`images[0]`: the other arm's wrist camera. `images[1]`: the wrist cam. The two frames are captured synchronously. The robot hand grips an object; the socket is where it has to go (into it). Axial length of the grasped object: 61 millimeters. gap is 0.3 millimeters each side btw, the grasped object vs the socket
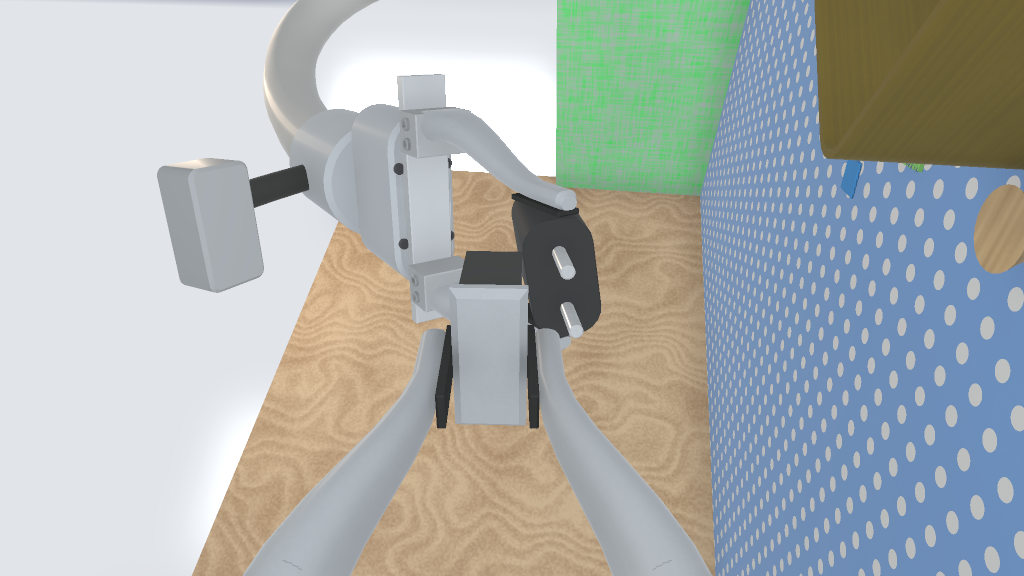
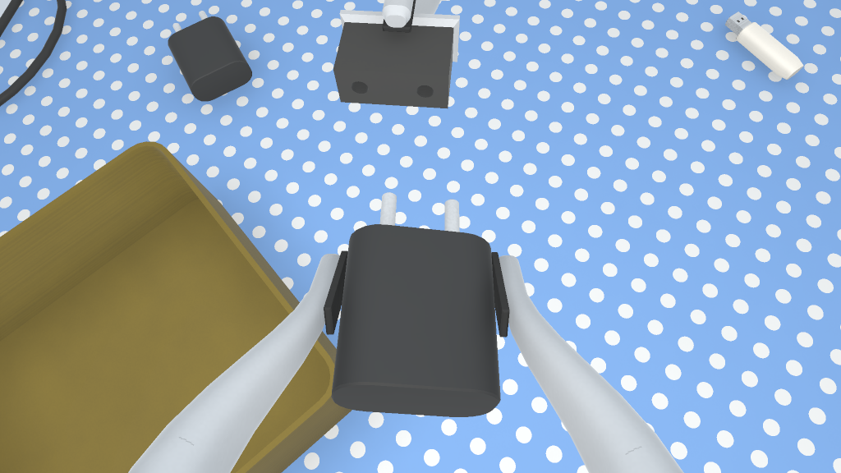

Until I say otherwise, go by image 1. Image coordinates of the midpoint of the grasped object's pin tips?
(572, 303)

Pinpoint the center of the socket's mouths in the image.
(495, 310)

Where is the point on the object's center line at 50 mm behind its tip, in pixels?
(549, 247)

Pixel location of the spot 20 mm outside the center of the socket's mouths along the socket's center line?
(498, 275)

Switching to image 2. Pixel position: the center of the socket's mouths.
(392, 89)

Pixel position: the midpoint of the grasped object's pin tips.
(420, 199)

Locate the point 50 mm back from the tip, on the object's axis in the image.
(416, 358)

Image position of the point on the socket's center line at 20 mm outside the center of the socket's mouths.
(383, 145)

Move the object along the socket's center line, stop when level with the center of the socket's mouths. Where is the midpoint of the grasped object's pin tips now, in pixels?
(428, 137)

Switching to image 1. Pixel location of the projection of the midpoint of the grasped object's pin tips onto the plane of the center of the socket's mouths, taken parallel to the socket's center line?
(577, 346)

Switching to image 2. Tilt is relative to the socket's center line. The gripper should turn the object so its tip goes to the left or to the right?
So the tip goes to the right.

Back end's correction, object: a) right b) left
b

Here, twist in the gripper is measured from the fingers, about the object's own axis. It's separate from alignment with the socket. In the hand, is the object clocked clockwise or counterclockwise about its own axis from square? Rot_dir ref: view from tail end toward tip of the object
Clockwise

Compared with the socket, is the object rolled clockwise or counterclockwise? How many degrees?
Clockwise, 9.4°

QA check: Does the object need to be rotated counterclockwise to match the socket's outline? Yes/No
Yes

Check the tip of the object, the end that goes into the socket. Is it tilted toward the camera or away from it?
Away from it

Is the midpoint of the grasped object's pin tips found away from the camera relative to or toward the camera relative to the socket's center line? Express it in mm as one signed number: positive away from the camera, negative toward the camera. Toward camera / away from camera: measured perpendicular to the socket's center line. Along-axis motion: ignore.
19.5

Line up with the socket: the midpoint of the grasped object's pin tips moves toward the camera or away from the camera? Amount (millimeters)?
Toward, 19.5 mm

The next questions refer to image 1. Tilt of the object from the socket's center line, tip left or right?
Right

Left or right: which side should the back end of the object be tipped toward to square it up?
Right
